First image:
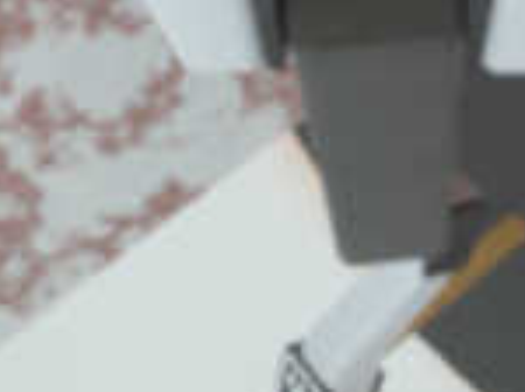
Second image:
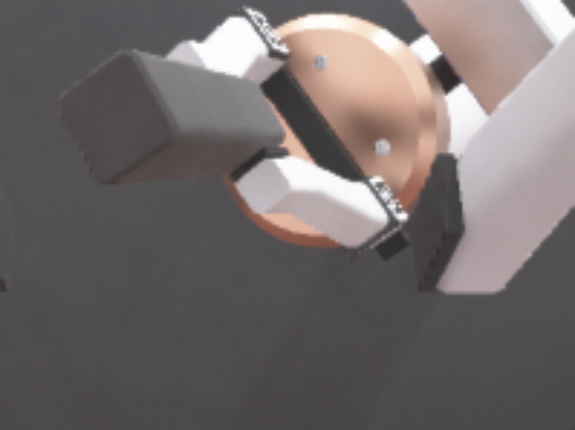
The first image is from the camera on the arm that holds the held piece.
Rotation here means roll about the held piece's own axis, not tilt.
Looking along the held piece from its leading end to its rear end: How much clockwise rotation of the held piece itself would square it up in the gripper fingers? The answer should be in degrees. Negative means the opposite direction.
-6
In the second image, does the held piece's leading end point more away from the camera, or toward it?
Toward
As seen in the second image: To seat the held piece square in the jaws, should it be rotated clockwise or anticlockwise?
Anticlockwise
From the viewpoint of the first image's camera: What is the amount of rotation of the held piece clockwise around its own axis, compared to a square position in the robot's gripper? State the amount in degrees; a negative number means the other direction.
-6
